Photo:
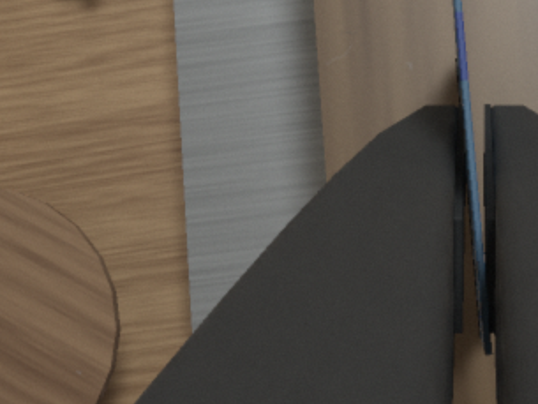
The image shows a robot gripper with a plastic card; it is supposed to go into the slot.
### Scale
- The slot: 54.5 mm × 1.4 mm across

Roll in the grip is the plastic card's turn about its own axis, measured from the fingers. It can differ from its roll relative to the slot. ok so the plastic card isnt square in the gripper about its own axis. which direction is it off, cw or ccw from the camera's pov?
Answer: ccw
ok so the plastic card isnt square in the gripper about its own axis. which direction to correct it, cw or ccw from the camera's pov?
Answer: cw
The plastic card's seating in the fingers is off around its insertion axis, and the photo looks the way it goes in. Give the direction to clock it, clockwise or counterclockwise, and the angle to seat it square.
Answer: clockwise, 5°
